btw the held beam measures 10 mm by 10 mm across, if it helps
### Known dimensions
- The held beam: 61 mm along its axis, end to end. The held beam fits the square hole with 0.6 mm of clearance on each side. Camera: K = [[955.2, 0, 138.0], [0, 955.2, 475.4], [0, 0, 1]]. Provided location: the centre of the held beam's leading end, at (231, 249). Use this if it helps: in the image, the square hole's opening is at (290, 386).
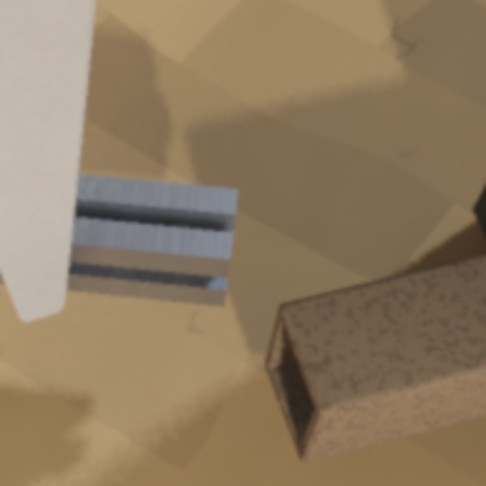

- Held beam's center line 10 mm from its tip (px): (149, 241)
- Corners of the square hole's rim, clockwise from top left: (281, 323), (313, 406), (298, 446), (269, 368)
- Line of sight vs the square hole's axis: 74.4°
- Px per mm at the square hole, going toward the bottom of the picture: 8.4
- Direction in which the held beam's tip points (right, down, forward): [0.99, 0.11, -0.06]
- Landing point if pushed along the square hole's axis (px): (248, 245)
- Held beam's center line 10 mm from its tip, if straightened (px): (151, 268)

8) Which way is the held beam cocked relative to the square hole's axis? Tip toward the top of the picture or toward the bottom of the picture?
Down

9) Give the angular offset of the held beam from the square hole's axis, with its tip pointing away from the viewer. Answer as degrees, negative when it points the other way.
-12.2

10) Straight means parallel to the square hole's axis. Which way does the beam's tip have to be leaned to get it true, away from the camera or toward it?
Away

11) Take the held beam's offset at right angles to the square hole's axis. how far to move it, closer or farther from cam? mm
closer, 5 mm

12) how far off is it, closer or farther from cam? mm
farther, 5 mm

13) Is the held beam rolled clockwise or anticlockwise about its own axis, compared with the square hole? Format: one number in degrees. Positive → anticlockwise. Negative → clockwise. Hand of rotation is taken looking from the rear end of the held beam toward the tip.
+0.6

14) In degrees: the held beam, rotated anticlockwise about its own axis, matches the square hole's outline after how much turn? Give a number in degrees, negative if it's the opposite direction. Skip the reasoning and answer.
-0.6
